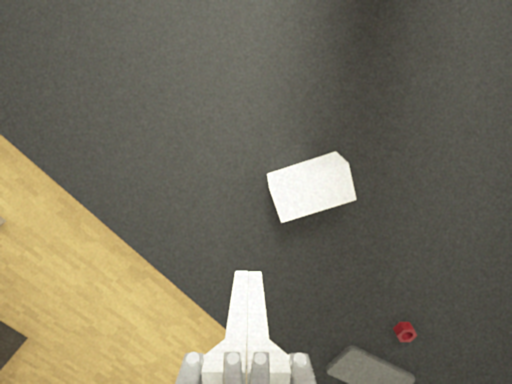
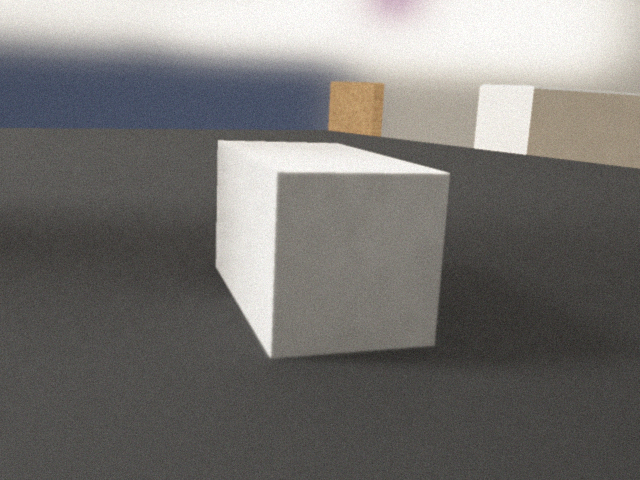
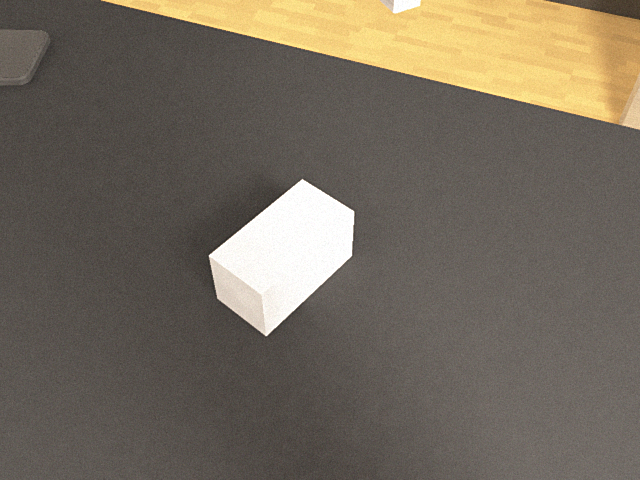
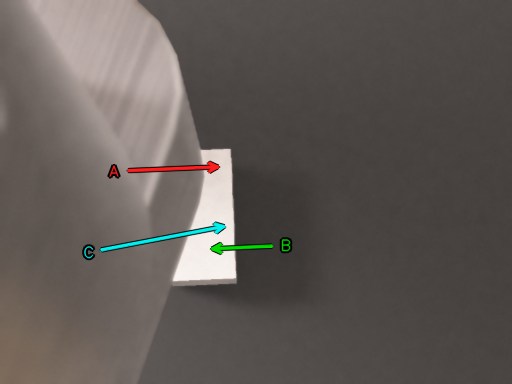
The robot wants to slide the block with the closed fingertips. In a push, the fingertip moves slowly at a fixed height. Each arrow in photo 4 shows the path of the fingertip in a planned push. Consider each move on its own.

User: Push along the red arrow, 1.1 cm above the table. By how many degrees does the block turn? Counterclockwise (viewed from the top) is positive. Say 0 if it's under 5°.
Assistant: -44

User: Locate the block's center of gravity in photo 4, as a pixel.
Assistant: (201, 219)

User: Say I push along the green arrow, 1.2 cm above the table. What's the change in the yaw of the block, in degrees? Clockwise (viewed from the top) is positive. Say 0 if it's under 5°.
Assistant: 29
